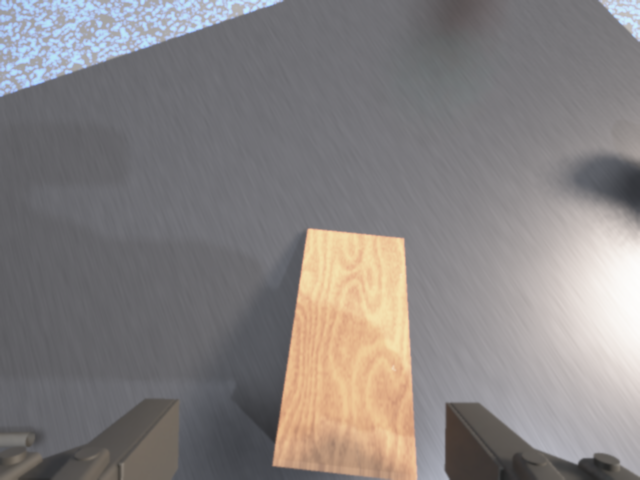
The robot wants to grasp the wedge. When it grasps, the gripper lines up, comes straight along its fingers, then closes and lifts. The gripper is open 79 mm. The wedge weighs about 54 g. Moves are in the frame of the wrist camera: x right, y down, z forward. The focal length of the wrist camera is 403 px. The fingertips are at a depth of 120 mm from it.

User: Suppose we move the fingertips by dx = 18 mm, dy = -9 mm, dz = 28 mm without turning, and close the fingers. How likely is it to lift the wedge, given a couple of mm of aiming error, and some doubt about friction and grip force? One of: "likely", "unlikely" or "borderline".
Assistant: likely

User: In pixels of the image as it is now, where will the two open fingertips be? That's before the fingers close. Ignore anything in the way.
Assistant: (255, 372) and (470, 375)

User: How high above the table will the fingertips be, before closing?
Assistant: 28 mm

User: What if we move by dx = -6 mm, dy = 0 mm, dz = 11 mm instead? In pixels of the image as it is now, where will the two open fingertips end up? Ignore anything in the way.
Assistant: (173, 416) and (417, 419)

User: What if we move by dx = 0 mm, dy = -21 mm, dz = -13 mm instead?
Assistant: (162, 375) and (459, 379)
